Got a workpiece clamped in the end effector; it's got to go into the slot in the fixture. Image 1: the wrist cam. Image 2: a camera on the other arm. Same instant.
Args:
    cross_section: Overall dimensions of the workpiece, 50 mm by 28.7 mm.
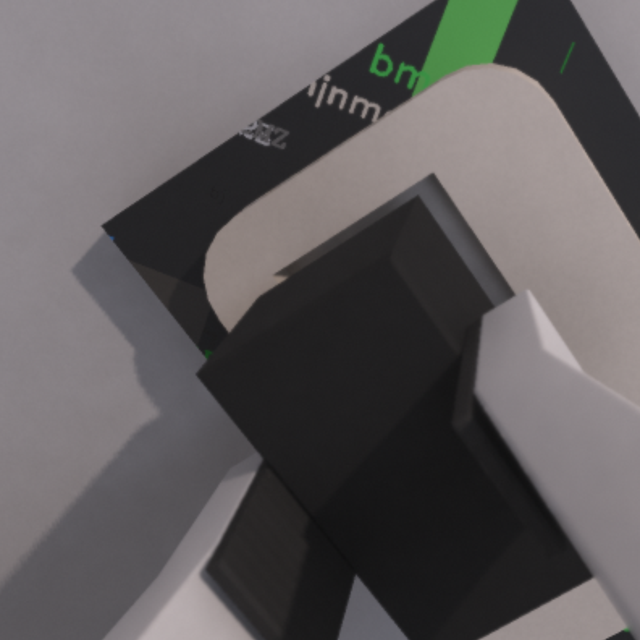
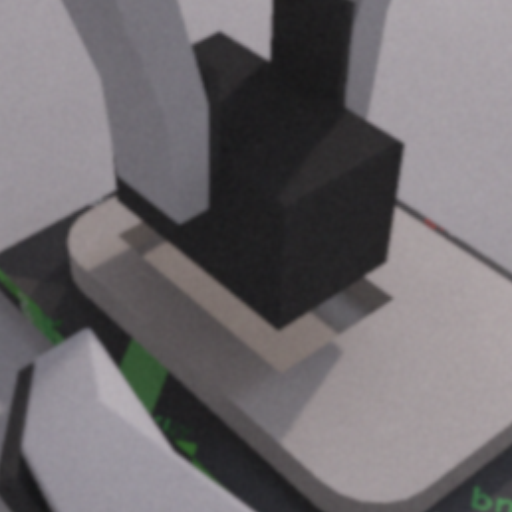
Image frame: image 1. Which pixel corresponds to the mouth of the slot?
(444, 355)
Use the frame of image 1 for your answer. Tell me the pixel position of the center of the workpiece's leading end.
(433, 377)
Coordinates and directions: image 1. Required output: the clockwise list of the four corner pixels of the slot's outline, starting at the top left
(271, 275), (433, 172), (608, 432), (454, 519)
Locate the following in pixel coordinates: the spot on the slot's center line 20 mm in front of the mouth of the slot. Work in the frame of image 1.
(433, 408)
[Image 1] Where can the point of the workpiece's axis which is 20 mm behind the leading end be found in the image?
(420, 437)
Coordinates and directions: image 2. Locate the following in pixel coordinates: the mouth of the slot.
(250, 265)
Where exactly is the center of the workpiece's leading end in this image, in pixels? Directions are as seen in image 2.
(246, 232)
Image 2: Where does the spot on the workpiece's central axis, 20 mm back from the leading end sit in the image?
(248, 155)
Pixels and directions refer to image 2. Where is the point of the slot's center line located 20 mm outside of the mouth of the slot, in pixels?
(252, 192)
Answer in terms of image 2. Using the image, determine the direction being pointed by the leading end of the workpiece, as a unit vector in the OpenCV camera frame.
[0.07, 0.69, 0.72]
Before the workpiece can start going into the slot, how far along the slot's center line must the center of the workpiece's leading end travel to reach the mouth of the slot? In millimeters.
9.2 mm
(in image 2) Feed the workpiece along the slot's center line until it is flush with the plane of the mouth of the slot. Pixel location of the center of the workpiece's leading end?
(245, 265)
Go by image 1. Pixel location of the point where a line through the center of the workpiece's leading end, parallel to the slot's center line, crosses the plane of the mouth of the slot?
(438, 354)
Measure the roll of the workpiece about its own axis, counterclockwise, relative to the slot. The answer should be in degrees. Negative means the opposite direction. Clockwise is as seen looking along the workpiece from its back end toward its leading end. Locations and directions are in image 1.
0
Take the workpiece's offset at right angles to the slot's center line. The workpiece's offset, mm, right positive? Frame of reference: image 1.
-1.0 mm
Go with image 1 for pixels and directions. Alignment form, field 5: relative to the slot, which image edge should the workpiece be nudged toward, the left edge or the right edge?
Right edge
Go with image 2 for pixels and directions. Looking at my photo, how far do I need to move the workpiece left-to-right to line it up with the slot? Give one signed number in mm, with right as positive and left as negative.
+1.0 mm
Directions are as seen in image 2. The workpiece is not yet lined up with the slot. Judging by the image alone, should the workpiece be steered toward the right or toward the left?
Toward the right
